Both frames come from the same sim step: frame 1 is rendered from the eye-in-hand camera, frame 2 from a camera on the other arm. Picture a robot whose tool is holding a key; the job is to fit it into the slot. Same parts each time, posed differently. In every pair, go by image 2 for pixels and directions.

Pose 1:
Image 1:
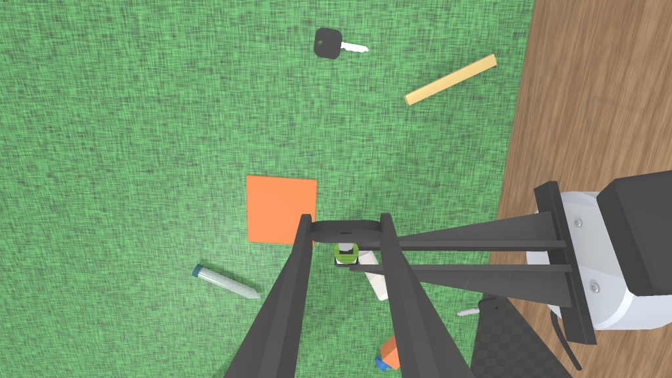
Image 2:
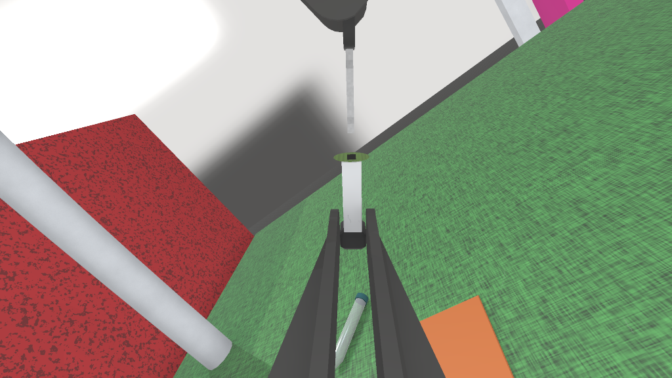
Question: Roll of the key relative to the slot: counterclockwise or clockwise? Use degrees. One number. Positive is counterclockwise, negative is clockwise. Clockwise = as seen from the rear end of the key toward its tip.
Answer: 0
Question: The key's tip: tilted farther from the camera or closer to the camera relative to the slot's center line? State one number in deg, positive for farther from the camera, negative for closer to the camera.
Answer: 0
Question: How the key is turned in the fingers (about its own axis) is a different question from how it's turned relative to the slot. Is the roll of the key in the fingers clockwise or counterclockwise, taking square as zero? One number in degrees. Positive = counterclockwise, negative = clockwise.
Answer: 0
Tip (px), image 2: (350, 132)
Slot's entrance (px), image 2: (351, 156)
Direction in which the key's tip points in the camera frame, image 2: [0.04, 0.93, 0.36]

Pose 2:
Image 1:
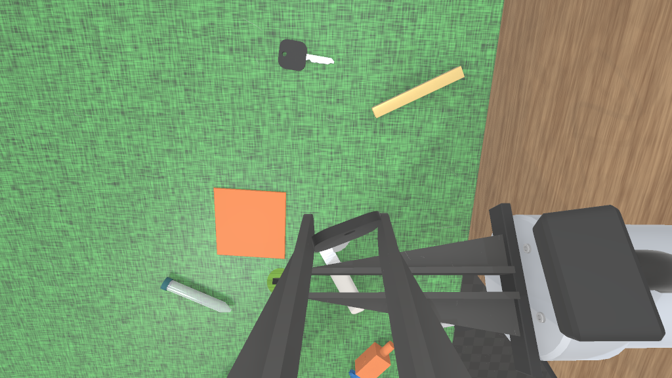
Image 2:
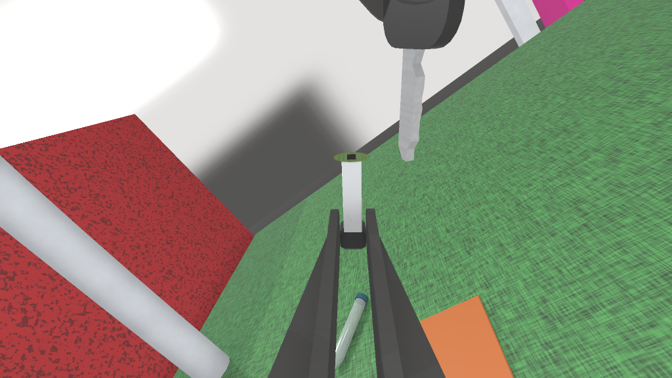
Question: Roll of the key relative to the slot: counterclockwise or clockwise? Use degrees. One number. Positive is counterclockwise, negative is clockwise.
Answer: 21
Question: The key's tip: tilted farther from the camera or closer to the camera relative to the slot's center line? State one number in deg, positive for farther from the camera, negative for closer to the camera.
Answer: 5
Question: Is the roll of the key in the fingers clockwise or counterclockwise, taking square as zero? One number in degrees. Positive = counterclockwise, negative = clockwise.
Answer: 21
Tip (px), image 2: (407, 159)
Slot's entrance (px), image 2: (351, 156)
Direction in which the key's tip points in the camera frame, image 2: [0.04, 0.90, 0.44]

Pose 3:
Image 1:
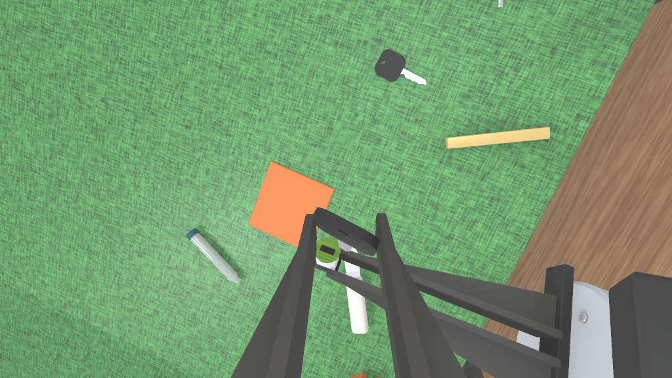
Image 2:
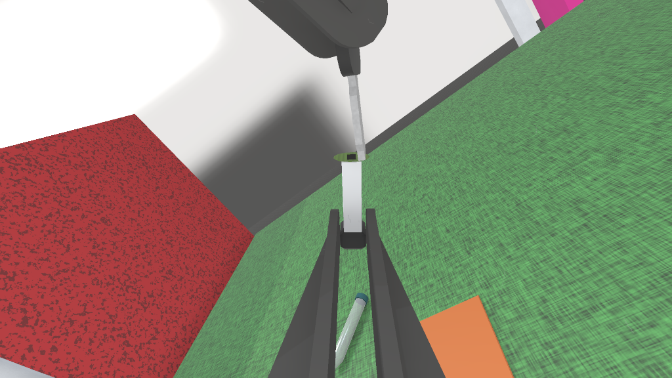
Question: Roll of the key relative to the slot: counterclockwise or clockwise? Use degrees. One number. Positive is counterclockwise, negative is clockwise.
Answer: -8
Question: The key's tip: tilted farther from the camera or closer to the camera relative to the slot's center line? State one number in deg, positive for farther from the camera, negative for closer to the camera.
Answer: -1
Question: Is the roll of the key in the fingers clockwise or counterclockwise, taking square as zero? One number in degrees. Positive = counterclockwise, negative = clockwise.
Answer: -29
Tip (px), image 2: (362, 159)
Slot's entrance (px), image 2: (351, 156)
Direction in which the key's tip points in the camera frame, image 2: [0.14, 0.93, 0.34]

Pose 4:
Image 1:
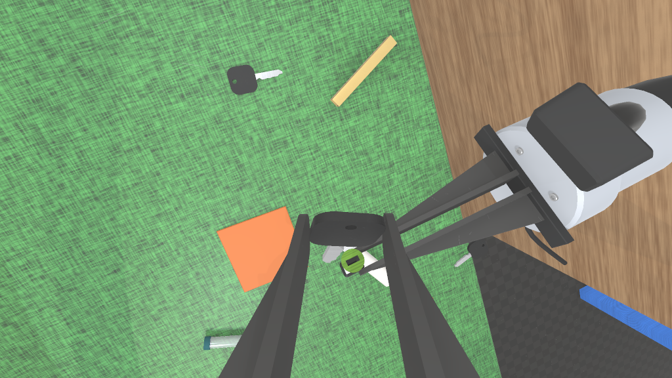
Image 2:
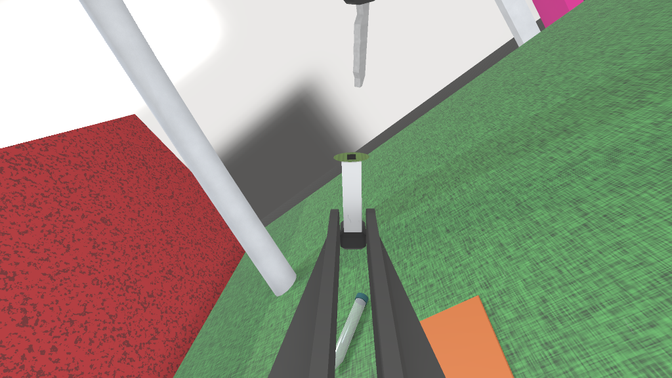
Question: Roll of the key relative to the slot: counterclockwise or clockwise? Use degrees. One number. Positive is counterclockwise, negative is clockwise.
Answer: -25
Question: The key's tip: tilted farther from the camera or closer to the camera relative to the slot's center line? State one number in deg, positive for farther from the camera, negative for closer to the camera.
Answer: 15
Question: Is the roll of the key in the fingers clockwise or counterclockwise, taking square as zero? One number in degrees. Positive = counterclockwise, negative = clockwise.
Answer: 1
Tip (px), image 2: (358, 86)
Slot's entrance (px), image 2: (351, 156)
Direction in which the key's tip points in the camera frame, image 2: [-0.01, 0.80, 0.60]
